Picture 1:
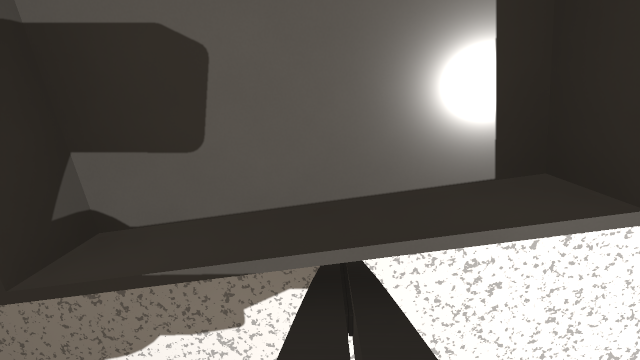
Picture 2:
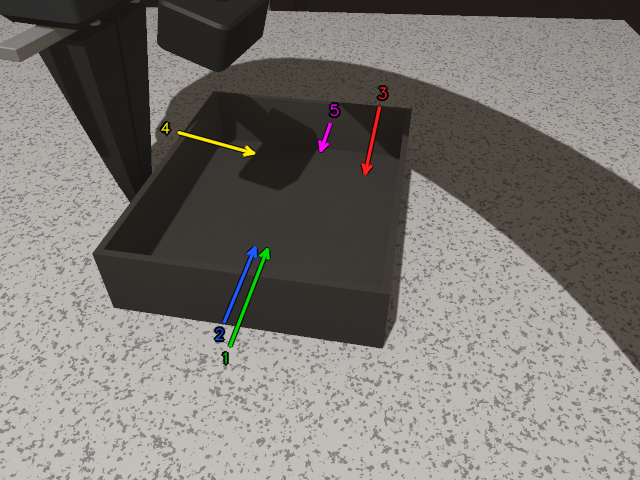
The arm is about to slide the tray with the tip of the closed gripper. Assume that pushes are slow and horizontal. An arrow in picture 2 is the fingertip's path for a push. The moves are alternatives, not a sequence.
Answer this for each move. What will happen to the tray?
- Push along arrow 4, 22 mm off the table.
It slides, and turns clockwise by about 10° (seen from above).
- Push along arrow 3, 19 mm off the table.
It slides, and turns clockwise by about 15° (seen from above).
